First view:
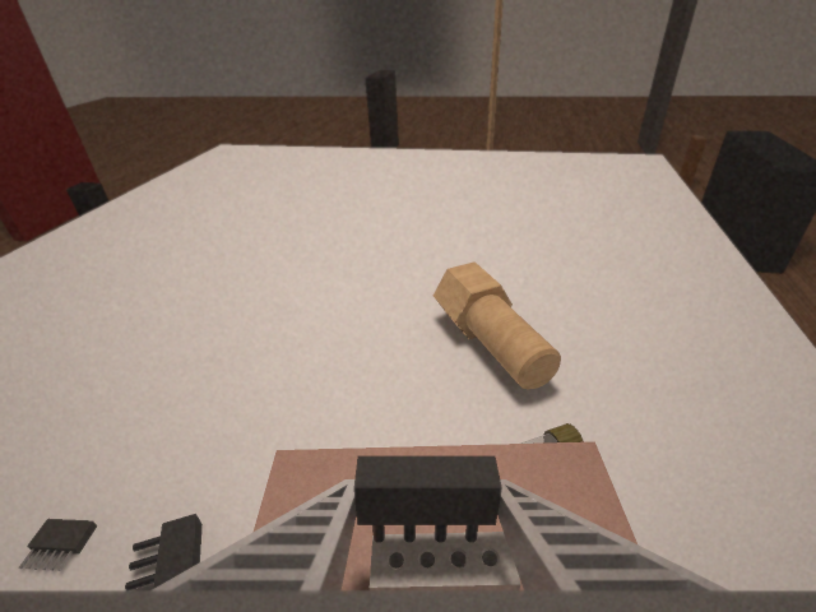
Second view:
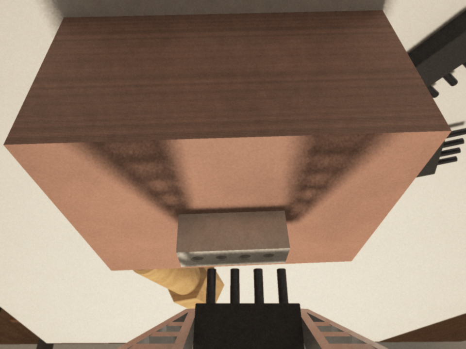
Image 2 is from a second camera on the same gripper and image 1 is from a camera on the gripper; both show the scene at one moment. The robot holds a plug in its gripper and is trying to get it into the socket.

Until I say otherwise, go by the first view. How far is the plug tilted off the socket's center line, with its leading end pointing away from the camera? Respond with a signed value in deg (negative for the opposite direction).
-4
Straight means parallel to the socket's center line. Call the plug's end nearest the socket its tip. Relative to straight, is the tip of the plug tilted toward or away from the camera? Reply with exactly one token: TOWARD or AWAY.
TOWARD
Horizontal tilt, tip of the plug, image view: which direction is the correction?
Right
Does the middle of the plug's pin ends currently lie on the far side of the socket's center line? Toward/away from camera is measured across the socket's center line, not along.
yes
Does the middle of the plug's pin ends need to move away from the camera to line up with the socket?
no
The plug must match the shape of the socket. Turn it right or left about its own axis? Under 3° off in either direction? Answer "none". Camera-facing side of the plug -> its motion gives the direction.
none
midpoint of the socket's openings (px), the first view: [442, 558]
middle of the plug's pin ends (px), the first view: [425, 536]
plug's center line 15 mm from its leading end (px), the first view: [426, 500]
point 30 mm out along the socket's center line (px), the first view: [443, 491]
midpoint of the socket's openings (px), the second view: [233, 257]
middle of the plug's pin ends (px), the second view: [246, 269]
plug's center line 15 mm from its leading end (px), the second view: [247, 315]
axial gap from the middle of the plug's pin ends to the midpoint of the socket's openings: 3 mm
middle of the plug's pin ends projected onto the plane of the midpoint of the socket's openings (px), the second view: [246, 262]
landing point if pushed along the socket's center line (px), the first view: [425, 542]
